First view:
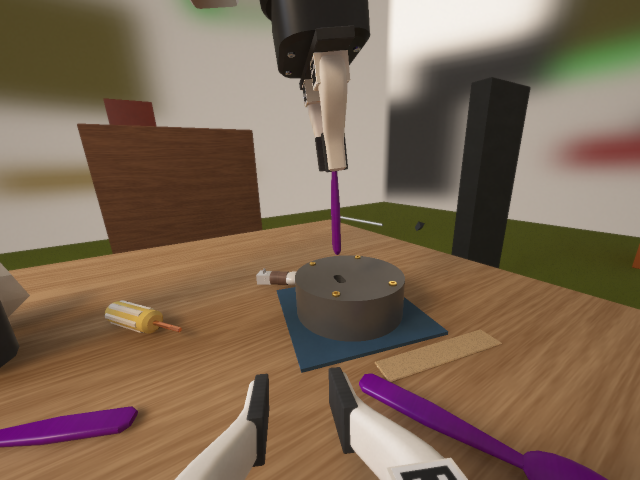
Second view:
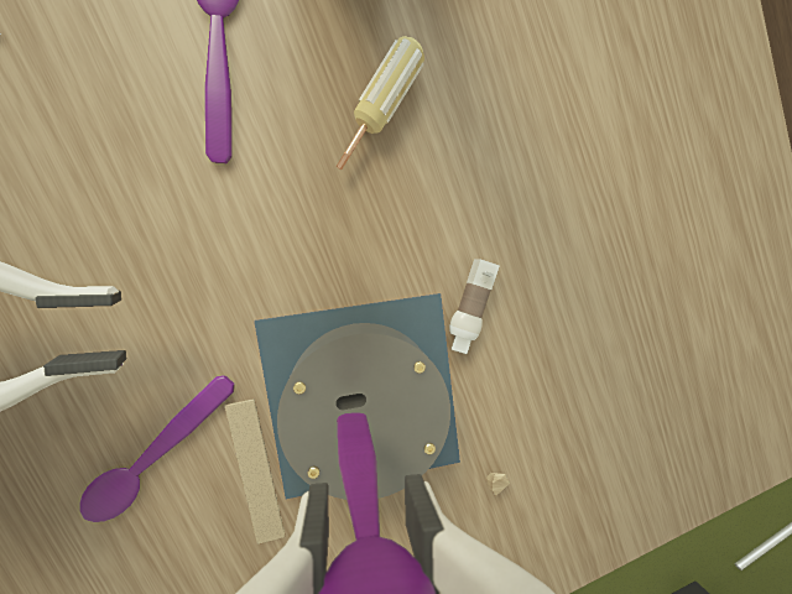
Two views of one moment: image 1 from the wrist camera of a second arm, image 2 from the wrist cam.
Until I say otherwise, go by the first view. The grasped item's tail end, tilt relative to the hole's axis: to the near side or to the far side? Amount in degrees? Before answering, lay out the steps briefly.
If it were straight, the grasped item would be seen about 71° from end-on
It's seen about 72° from end-on
Its tail end leans 72 - 71 = 1° to the far side, so its leading end points to the near side
=> Far side, 1 deg
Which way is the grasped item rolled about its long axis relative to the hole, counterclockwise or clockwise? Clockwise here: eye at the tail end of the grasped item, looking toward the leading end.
Clockwise
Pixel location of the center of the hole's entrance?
[339, 278]
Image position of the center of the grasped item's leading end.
[336, 253]
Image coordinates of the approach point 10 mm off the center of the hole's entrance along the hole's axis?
[339, 268]
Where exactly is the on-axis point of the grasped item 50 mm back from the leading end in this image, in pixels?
[335, 195]
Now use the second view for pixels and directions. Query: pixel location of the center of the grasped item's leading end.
[351, 416]
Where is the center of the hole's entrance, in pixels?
[351, 401]
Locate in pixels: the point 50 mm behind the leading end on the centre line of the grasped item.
[359, 471]
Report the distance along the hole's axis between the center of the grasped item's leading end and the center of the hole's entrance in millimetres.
24.9 mm
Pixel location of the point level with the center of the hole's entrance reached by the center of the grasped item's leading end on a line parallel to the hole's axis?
[350, 397]
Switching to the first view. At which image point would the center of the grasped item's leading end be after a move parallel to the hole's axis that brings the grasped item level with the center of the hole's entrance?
[337, 279]
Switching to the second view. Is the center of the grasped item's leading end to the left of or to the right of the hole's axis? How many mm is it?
Left, 0.2 mm
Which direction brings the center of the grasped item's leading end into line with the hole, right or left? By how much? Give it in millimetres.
Right, 0.2 mm
